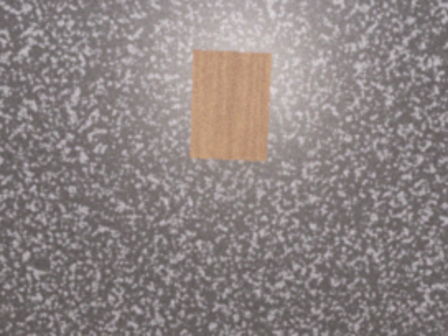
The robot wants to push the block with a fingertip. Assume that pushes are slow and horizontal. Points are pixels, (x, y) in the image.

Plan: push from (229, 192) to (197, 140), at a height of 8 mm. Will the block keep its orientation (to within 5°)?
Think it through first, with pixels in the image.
In the image, it goes mostly up.
The center of mass is at (231, 104).
The push's line passes left of the center of mass.
Pushing up, left of the center of mass, turns it clockwise.
Answer: No
